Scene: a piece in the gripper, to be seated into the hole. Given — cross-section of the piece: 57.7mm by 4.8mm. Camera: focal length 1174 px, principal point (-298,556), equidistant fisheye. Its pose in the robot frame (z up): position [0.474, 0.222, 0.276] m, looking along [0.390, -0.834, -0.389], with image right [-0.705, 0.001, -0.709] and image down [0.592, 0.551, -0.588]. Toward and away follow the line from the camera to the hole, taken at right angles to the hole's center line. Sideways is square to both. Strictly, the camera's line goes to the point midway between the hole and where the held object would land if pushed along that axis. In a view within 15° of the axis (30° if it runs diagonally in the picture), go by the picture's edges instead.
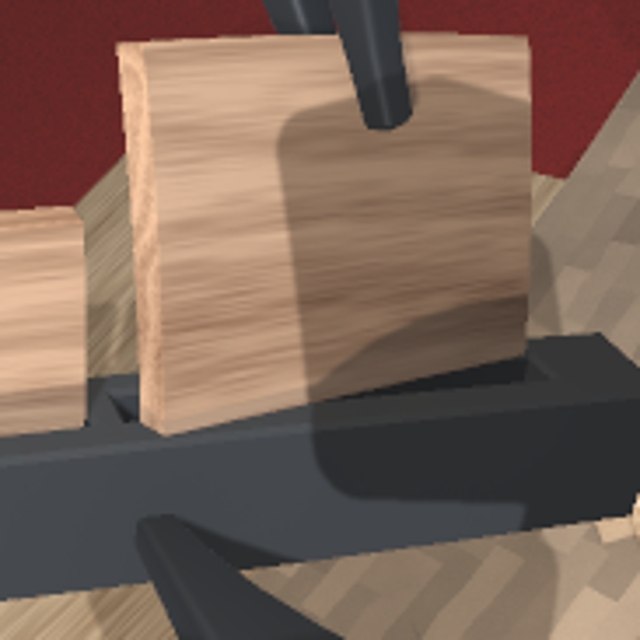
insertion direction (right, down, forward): [0.16, 0.79, 0.59]
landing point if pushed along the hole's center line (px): (352,401)
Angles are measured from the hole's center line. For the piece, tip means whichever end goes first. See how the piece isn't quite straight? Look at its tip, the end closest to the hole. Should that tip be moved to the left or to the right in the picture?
Left
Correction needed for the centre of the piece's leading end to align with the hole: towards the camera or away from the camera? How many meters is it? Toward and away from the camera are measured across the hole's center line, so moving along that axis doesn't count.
away, 0.005 m
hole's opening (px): (348,382)
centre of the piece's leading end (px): (355,385)
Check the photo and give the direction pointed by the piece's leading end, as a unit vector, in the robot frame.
[0.58, 0.15, -0.80]
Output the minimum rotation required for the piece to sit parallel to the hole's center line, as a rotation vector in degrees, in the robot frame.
[-10, 0, -7]
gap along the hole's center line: 0.002 m
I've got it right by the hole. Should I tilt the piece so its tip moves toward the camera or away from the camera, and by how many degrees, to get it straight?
Tip away from the camera, 11°
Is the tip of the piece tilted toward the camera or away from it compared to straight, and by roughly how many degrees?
Toward the camera, 11°
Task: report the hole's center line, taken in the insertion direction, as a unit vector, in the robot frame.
[0.58, -0.06, -0.81]
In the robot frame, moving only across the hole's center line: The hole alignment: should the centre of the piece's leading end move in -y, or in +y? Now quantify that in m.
-y, 0.004 m
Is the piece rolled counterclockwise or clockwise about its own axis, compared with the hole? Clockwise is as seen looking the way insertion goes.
counterclockwise
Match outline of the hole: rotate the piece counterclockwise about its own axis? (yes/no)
no
